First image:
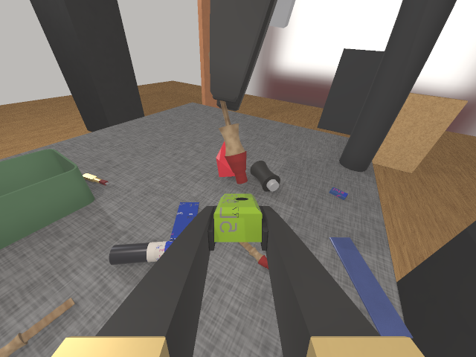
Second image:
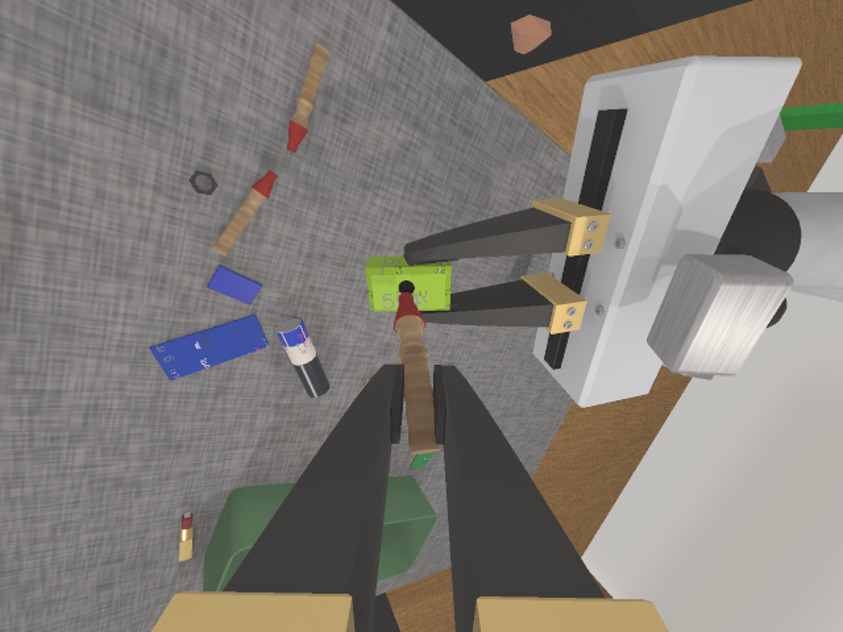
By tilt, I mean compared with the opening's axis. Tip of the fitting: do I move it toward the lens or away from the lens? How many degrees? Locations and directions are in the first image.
Toward the lens, 7°
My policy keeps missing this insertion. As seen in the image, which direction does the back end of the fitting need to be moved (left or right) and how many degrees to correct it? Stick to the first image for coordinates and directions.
Right, 13 degrees
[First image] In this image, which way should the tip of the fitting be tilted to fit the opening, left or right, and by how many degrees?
Left, 13 degrees
